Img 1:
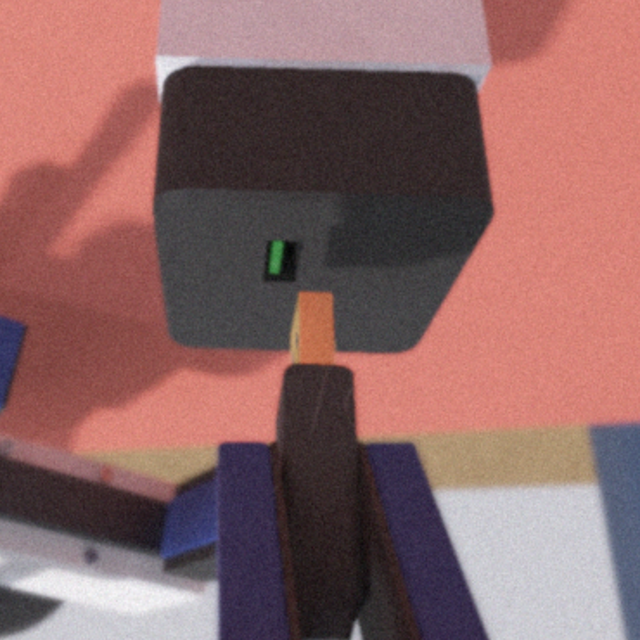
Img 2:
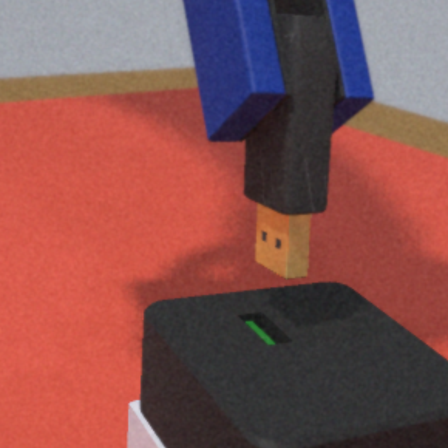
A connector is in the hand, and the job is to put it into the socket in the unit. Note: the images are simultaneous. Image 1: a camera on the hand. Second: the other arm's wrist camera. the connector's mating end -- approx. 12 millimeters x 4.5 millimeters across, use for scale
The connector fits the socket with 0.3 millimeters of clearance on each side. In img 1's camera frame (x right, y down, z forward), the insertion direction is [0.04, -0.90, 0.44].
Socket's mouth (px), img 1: (282, 262)
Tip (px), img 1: (310, 314)
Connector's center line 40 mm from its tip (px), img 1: (317, 618)
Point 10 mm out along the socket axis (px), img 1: (282, 323)
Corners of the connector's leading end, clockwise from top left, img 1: (298, 290), (332, 291), (322, 337), (291, 335)
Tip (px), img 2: (280, 269)
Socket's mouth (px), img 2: (265, 328)
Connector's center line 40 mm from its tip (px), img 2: (291, 36)
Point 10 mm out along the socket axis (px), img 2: (270, 277)
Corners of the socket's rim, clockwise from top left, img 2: (237, 315), (261, 312), (293, 341), (268, 345)
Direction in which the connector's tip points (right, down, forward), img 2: [-0.05, 0.93, 0.38]
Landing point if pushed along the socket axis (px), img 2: (274, 318)
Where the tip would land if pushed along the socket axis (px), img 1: (309, 252)

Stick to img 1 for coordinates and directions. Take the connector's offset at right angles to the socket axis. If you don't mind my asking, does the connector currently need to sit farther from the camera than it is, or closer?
farther

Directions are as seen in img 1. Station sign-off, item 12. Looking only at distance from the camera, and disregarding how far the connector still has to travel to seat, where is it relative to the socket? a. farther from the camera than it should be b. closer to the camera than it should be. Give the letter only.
b

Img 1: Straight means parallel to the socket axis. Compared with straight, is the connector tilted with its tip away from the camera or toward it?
It's tilted with its tip away from the camera.

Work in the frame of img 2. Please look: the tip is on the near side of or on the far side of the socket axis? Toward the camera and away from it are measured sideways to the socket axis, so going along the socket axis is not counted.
Far side

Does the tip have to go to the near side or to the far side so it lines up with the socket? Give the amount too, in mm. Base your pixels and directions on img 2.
Near side, 5 mm
